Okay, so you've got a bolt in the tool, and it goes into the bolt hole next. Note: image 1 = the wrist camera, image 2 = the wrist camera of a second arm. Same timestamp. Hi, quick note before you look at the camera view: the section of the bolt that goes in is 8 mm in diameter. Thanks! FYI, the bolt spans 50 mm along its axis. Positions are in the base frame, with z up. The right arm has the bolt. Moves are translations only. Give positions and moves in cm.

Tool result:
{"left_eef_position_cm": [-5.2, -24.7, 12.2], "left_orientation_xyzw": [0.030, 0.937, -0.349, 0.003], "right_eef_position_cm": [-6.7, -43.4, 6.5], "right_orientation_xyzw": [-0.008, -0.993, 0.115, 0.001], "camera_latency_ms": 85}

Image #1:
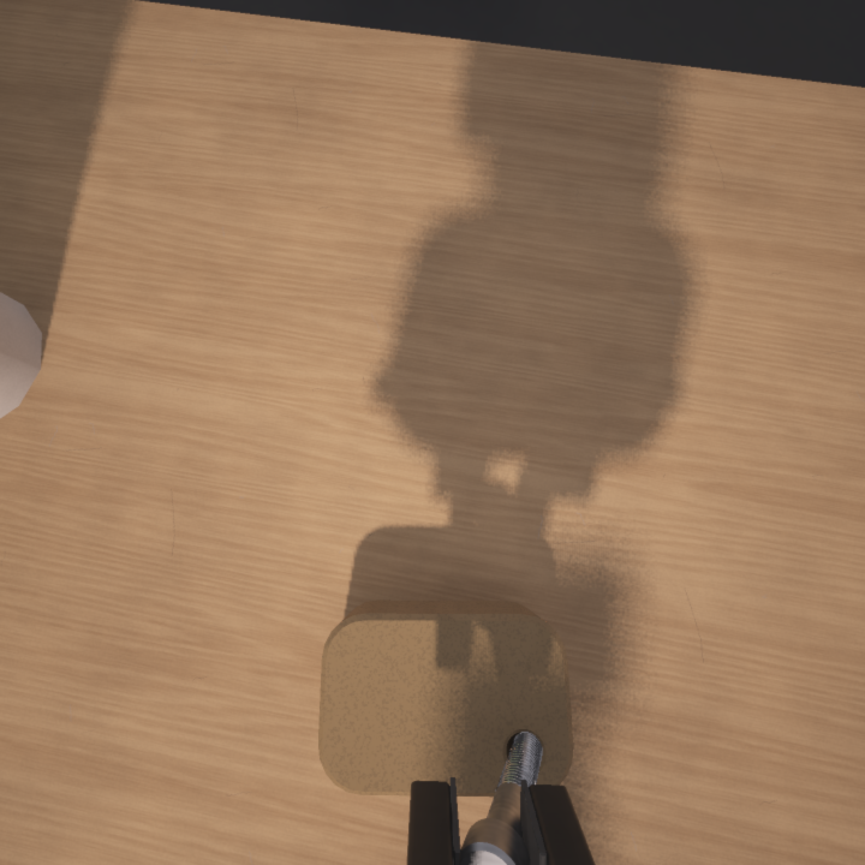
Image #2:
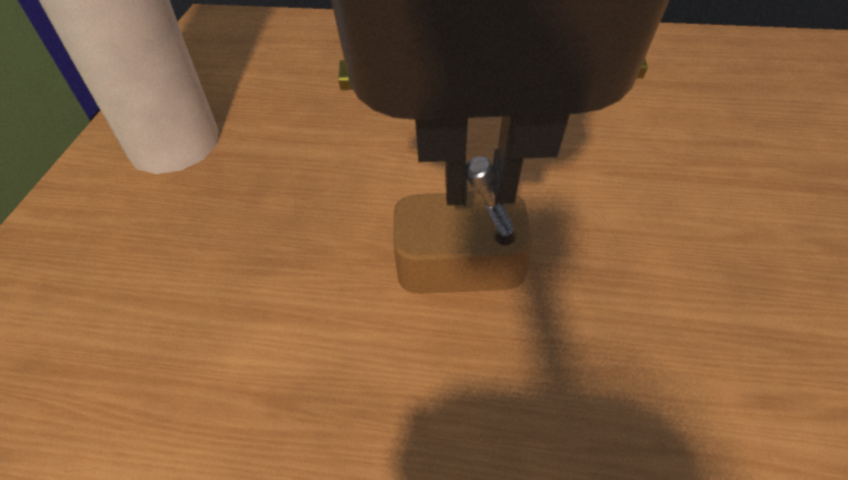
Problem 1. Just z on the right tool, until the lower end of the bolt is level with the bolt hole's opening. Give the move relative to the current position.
[0.0, 0.0, -0.2]

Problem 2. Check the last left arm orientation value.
[0.030, 0.937, -0.349, 0.003]
